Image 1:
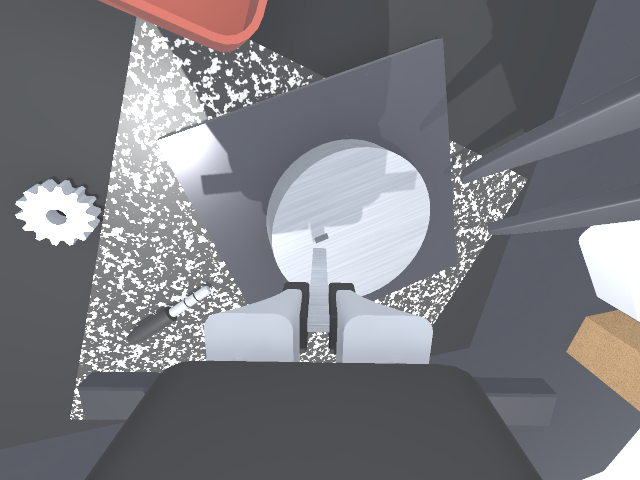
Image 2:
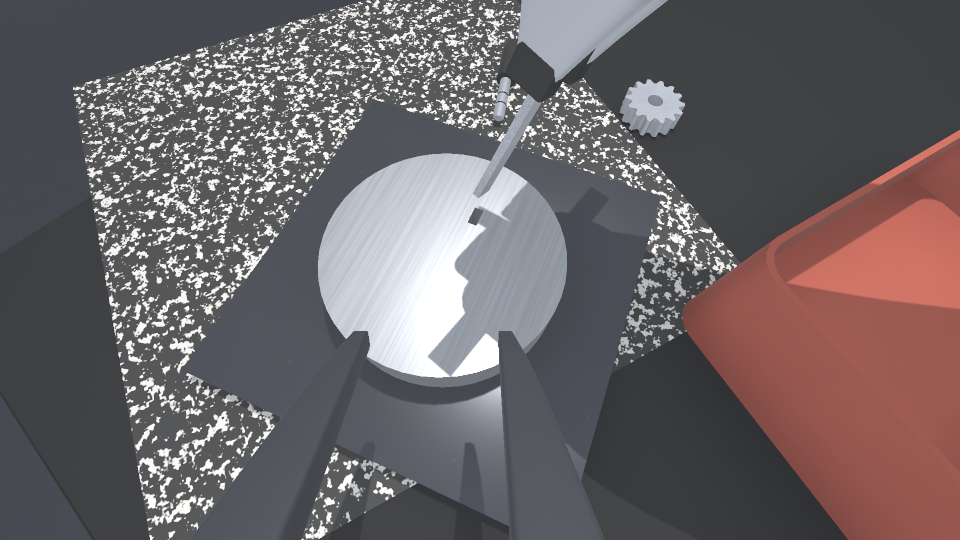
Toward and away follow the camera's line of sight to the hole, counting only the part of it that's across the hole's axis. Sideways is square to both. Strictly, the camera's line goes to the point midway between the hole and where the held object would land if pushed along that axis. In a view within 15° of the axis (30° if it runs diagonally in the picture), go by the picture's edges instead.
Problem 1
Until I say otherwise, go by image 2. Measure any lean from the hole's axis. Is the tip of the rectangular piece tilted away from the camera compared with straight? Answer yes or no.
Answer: no

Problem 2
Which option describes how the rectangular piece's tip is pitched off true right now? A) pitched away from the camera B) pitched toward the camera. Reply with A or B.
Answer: B

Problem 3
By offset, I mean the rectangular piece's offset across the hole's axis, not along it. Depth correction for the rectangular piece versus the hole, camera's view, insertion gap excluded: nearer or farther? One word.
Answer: nearer

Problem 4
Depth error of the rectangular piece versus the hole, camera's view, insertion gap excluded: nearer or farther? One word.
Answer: farther

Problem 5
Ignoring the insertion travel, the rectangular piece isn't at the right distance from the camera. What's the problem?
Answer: It's too far from the camera.

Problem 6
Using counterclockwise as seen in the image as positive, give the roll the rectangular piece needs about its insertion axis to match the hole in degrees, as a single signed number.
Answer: 19

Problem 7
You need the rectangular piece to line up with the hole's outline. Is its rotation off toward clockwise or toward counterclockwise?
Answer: It's off toward clockwise.

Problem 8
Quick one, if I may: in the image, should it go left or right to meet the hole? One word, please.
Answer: left

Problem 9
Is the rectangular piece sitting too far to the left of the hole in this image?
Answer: No

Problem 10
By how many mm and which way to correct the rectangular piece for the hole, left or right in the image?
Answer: 1.8 mm left

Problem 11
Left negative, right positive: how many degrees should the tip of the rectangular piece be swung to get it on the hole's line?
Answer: 19°

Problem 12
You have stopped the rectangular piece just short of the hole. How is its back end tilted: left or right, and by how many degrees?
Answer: Right, 19°

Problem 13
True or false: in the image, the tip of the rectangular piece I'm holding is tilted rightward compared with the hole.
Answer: False
